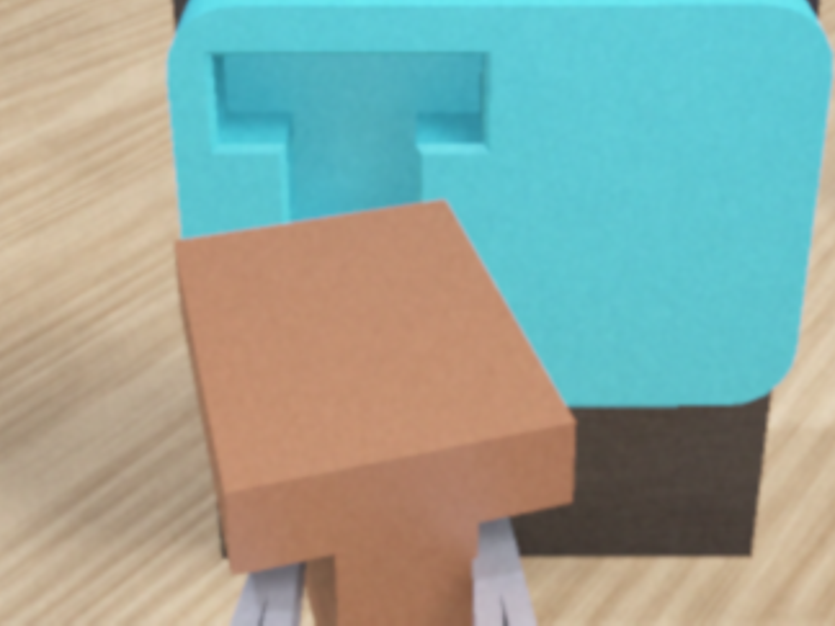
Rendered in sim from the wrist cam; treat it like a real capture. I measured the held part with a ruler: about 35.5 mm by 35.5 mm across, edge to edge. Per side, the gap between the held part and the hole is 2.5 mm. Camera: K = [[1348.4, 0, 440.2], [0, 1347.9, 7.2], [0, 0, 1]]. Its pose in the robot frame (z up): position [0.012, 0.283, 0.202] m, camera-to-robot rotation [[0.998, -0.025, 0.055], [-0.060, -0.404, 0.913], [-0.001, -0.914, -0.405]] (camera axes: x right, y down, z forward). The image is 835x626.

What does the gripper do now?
Tilt the held part's rear end 16° left and 4° farther from the camera, pivoting on its leading end. Move the held part 2.0 mm right and 5.5 mm closer to the camera. Then push it straight in.
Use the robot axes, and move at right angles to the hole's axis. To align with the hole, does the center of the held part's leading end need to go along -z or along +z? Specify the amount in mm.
+z, 5.2 mm
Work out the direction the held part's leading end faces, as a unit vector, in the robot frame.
[-0.22, 0.97, -0.03]
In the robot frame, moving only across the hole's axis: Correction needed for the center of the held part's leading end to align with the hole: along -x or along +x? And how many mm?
+x, 2.6 mm
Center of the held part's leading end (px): x=318, y=334
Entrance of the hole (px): x=351, y=175
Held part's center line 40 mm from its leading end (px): x=393, y=549
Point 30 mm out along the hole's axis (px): x=338, y=292
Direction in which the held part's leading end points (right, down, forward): [-0.28, -0.36, 0.89]
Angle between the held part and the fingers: 16°
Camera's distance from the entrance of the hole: 20.9 cm
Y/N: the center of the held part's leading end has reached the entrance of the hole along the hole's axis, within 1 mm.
No
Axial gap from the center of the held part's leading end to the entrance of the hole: 32.3 mm
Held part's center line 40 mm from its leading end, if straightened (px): x=288, y=570
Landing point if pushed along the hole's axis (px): x=335, y=204
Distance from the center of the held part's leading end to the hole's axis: 5.8 mm
